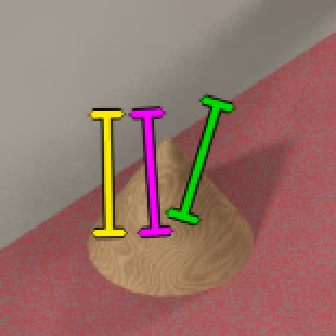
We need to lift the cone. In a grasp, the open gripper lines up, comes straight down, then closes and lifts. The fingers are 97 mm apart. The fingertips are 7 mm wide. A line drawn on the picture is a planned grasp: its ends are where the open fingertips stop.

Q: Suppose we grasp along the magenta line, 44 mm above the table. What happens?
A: It slips out of the fingers as they lift.
